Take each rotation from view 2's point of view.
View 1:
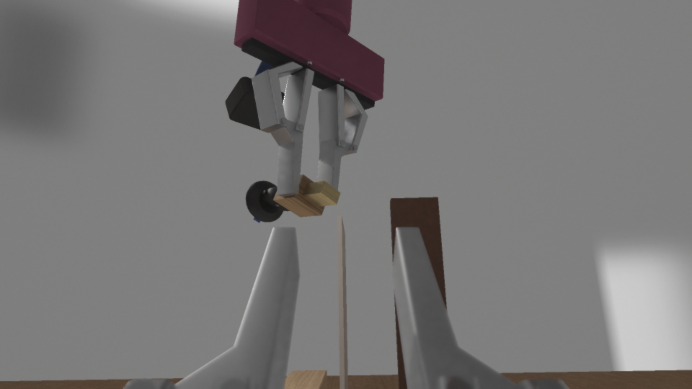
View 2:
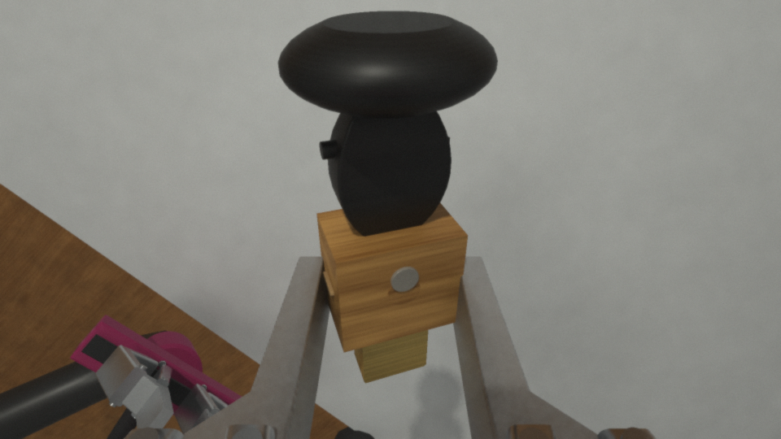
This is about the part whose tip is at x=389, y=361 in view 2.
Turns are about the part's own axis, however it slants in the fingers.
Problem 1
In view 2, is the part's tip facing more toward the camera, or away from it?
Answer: Away

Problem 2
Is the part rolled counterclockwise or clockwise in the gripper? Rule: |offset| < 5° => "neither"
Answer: Counterclockwise

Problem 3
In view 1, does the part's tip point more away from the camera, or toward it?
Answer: Toward
